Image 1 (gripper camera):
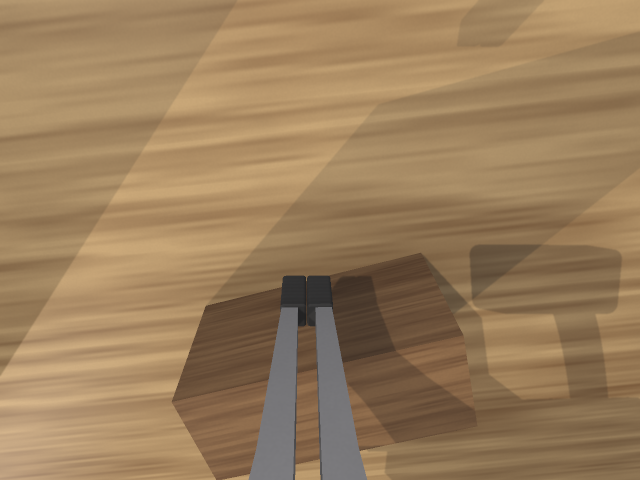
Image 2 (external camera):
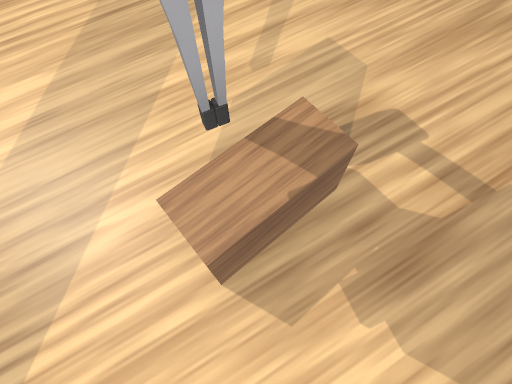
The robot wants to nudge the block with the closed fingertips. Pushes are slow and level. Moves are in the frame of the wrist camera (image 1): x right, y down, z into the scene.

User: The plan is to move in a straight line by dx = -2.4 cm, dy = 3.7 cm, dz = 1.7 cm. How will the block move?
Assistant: It slides, and turns counterclockwise by about 15° (seen from above).

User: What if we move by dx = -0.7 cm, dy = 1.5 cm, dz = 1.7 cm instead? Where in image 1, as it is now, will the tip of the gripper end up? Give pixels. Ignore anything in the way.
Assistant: (288, 323)

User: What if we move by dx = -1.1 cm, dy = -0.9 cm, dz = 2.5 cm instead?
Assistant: (277, 253)
